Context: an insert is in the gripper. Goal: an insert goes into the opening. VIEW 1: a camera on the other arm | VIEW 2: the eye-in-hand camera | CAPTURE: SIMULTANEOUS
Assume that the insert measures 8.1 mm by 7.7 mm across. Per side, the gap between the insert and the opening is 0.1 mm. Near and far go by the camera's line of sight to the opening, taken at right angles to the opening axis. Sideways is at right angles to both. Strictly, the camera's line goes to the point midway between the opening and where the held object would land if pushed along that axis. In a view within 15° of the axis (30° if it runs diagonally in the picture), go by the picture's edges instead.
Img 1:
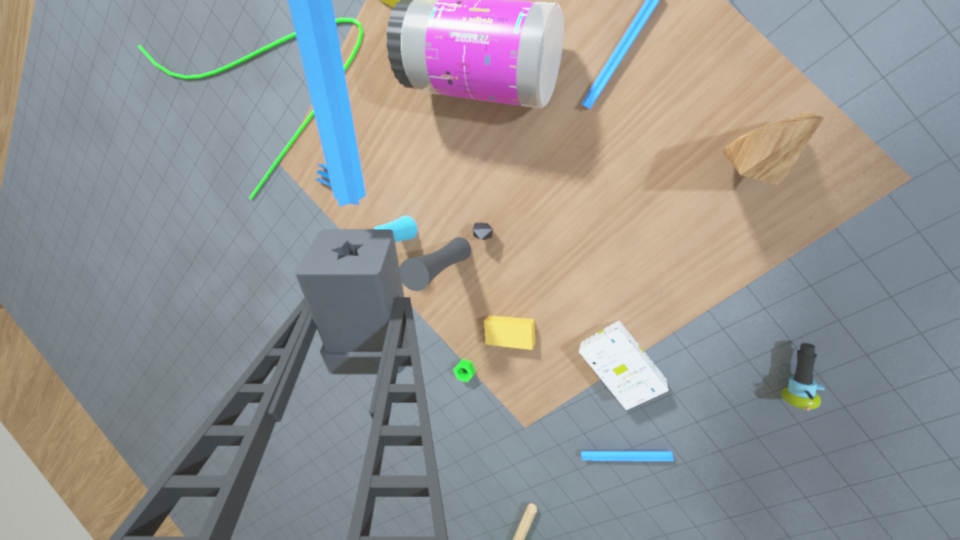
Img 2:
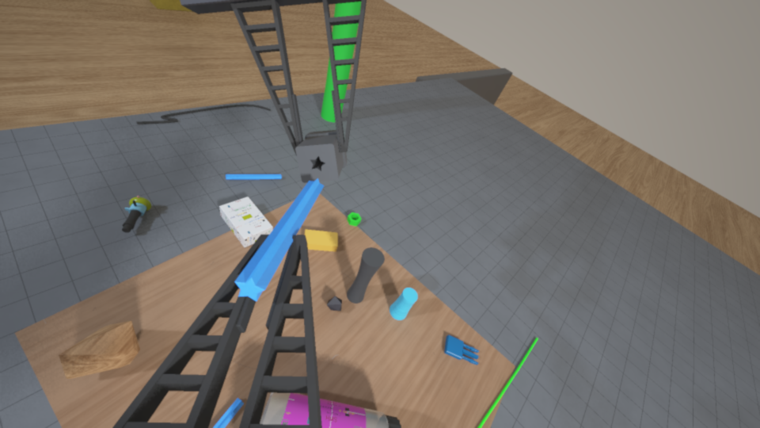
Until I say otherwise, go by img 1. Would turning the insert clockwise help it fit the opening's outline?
No.
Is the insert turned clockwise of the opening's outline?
Yes.
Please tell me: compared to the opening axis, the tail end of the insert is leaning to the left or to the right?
right
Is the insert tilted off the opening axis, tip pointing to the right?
no
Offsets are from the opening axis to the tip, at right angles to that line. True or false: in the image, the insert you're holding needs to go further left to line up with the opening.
True
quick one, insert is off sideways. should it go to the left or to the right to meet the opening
to the left
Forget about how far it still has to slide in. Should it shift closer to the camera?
Yes
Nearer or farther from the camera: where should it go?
nearer
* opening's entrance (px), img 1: x=347, y=249
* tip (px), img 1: x=350, y=200
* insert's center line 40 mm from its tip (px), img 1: x=311, y=14
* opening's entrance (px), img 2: x=317, y=163
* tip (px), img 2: x=316, y=185
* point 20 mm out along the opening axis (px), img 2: x=309, y=175
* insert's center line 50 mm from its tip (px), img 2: x=287, y=230
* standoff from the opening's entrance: 9.7 mm
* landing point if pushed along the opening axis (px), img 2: x=319, y=179
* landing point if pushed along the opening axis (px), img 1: x=357, y=231
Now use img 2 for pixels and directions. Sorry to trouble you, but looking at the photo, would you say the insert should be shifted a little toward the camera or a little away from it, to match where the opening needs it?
toward
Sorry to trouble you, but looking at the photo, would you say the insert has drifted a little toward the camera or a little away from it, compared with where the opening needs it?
away
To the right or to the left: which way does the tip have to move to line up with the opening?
left
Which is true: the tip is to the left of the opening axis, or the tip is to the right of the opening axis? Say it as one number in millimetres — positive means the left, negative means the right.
-5.1
